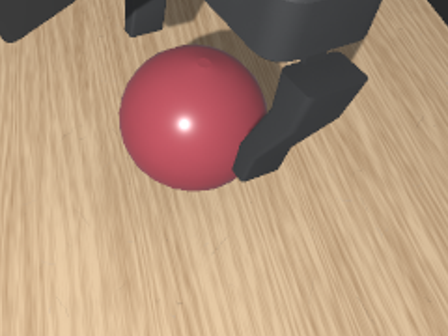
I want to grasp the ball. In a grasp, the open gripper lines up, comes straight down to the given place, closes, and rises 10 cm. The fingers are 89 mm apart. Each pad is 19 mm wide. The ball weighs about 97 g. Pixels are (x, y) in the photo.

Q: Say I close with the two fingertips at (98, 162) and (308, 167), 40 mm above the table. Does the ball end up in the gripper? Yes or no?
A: No
